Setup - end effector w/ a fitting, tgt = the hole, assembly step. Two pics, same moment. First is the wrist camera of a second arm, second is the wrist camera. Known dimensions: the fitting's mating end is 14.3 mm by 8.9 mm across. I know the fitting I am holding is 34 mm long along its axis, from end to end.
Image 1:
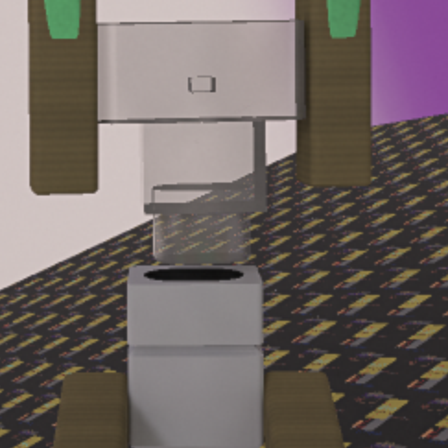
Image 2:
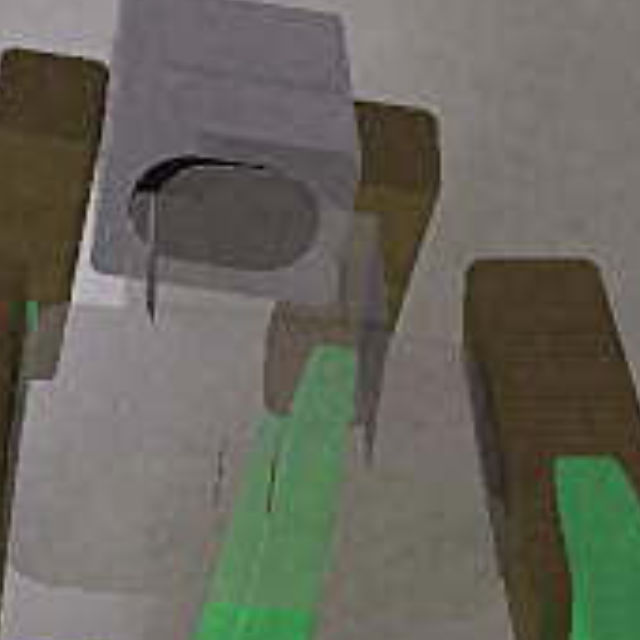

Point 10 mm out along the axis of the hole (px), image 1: (193, 205)
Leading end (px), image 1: (202, 258)
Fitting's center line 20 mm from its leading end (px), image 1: (200, 121)
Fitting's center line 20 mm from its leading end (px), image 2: (249, 385)
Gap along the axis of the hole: 2 mm
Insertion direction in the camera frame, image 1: [0.01, 1.00, 0.01]
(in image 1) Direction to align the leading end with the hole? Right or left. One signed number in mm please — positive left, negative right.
1
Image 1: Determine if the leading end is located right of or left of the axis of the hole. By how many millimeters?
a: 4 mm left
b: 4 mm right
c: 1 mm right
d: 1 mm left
c
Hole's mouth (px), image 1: (193, 274)
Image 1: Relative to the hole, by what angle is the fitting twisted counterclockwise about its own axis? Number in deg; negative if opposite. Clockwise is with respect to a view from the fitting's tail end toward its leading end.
4
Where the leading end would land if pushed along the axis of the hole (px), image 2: (244, 202)
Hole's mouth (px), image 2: (224, 214)
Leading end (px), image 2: (245, 217)
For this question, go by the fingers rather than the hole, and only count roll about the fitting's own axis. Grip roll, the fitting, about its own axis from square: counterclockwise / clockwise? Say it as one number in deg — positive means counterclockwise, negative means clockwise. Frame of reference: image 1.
-5
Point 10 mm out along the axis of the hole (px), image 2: (226, 292)
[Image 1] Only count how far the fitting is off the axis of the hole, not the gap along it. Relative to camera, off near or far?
Far
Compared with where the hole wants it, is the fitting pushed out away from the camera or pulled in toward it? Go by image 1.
Pushed out
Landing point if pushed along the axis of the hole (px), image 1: (202, 272)
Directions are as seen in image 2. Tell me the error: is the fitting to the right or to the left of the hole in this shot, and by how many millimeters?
To the right, 2 millimeters
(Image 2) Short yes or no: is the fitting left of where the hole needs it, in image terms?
No
